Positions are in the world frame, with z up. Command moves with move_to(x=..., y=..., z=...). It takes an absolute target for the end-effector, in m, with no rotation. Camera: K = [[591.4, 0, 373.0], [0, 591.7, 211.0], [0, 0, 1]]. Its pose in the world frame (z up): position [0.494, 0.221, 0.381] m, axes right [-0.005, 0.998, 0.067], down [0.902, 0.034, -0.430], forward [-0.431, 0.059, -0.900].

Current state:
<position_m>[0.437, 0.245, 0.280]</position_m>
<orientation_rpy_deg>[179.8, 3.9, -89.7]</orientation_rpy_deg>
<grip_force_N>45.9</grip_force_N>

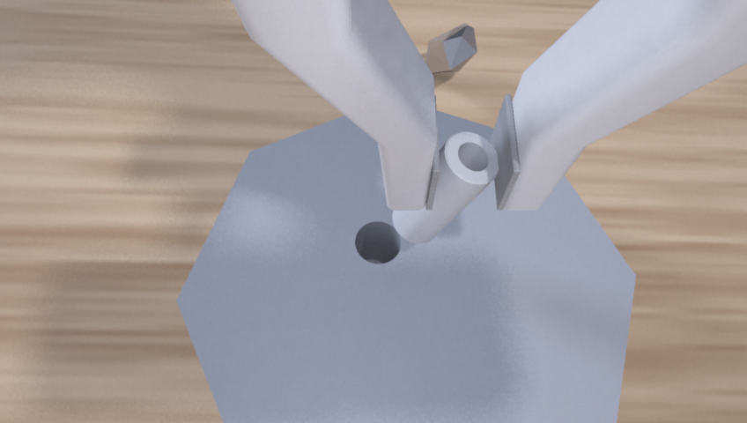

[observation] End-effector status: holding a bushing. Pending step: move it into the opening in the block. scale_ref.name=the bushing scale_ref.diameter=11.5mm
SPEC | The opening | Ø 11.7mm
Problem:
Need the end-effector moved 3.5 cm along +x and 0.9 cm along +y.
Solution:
move_to(x=0.472, y=0.254, z=0.280)
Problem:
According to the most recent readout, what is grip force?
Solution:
45.9 N
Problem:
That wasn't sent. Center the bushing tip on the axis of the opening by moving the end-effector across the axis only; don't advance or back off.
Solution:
move_to(x=0.436, y=0.237, z=0.280)
